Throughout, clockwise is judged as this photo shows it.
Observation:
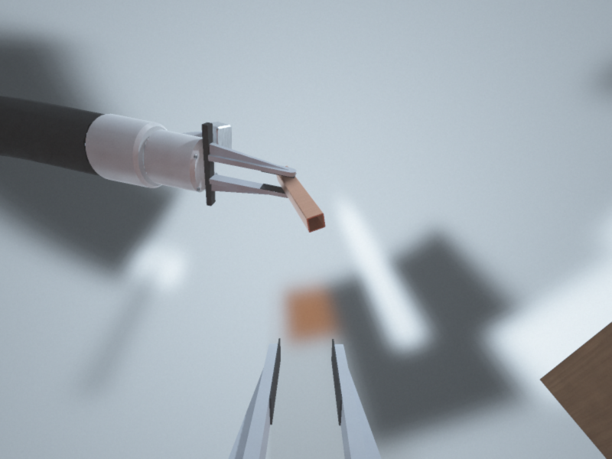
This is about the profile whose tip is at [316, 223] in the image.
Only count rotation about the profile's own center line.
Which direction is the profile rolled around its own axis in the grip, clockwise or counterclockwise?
counterclockwise

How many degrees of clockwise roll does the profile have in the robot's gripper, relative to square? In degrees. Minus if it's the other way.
-19
